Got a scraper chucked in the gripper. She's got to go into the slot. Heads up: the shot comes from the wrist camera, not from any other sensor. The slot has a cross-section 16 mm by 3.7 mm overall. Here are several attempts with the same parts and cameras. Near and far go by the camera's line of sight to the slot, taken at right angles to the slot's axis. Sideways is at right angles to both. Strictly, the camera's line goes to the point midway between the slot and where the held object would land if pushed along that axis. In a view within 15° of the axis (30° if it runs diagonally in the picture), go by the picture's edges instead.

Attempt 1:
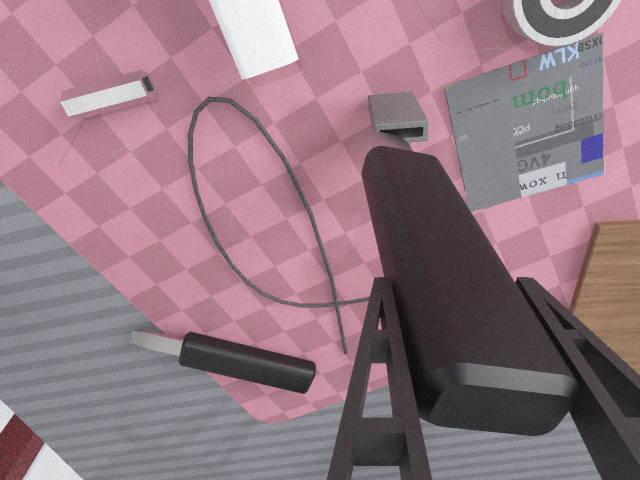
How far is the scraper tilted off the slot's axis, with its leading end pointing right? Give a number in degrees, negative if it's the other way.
-3
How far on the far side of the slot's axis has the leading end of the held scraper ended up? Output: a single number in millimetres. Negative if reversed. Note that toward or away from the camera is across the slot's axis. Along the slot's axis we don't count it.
-2.3
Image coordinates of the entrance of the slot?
(401, 133)

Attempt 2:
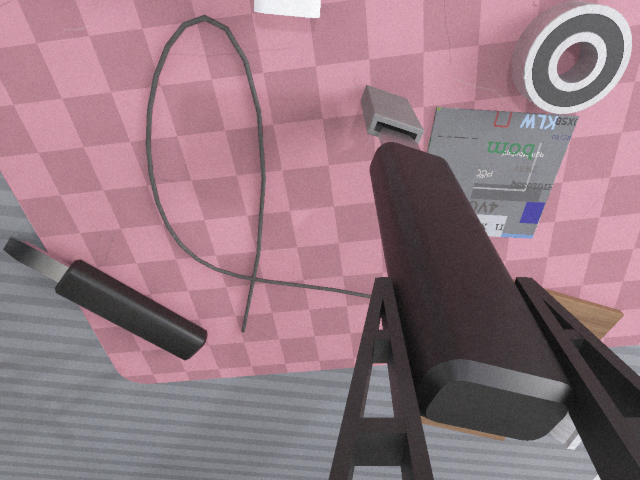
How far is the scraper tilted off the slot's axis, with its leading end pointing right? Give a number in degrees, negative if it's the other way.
0
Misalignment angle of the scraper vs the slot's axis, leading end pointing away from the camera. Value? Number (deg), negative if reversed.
0
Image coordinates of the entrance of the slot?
(395, 132)

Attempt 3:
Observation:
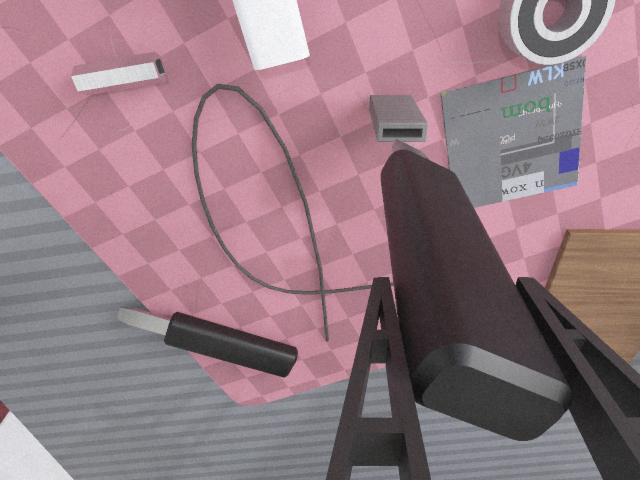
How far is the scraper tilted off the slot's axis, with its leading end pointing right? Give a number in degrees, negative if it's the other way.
1
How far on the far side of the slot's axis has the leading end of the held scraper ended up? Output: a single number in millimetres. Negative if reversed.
-0.1
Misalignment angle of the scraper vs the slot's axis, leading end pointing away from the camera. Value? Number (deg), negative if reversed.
4
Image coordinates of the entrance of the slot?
(402, 133)

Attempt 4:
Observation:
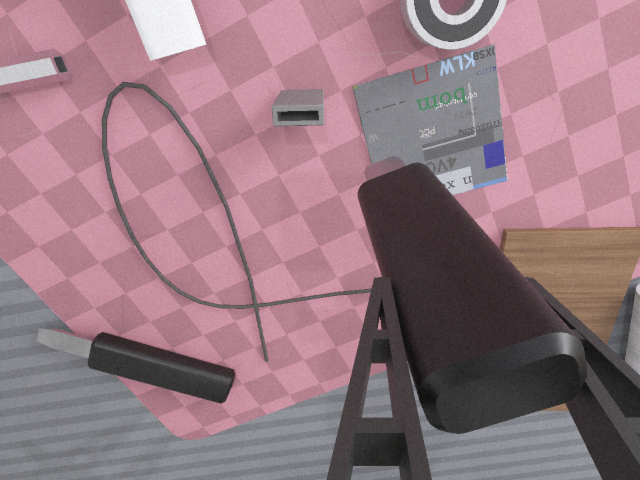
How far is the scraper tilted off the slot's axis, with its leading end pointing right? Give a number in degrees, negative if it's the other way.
-2
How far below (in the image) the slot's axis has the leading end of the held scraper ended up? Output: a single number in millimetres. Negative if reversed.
15.2
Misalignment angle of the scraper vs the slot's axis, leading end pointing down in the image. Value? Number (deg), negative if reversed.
1
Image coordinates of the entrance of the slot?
(298, 115)

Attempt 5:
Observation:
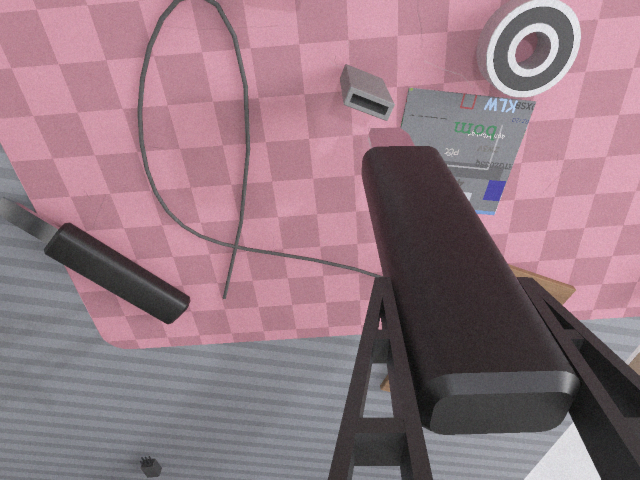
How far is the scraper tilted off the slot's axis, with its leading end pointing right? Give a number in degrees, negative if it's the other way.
-1
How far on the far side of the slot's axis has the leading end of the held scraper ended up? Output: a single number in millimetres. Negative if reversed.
3.1
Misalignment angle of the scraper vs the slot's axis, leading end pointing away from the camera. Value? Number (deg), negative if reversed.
-1
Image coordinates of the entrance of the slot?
(369, 104)

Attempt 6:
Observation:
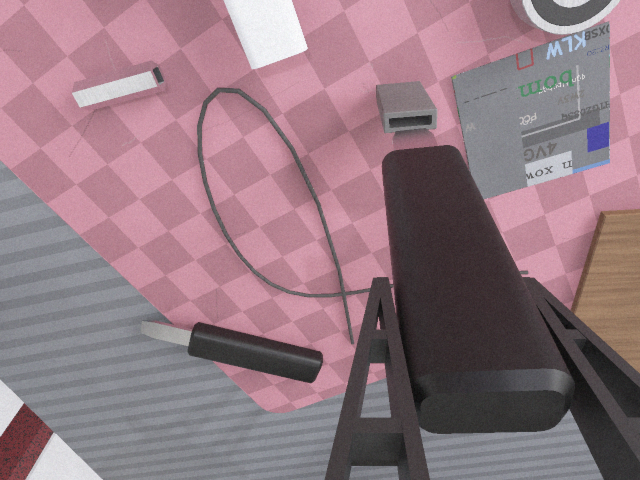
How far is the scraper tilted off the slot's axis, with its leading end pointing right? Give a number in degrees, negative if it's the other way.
2
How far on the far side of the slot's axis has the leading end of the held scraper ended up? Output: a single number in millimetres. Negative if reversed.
1.0
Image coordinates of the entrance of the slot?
(410, 121)

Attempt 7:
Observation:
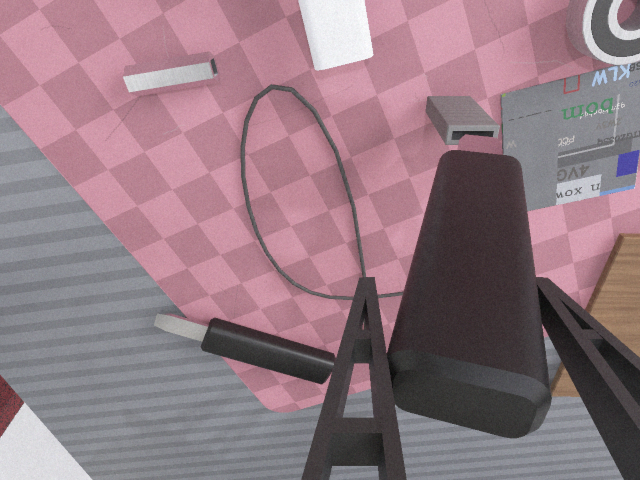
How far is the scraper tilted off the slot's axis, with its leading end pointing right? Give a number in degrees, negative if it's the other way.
18
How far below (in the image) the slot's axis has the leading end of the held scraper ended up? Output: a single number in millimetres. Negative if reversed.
-3.6
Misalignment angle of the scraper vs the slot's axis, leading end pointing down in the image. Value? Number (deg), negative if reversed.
0
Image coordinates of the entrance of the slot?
(472, 135)
